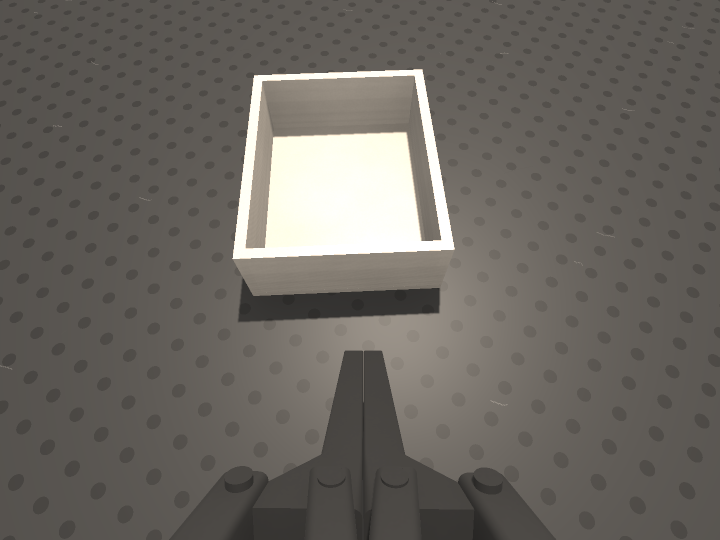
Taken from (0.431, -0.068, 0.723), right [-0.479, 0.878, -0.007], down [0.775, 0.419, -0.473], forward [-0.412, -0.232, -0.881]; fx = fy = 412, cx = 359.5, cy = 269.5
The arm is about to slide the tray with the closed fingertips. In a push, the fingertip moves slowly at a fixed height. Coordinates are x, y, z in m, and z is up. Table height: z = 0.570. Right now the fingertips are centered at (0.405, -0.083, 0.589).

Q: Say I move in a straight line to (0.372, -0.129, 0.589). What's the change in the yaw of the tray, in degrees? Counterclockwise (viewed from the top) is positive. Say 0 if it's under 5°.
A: -11

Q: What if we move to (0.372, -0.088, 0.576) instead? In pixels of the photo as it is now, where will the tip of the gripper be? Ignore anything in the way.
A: (392, 309)
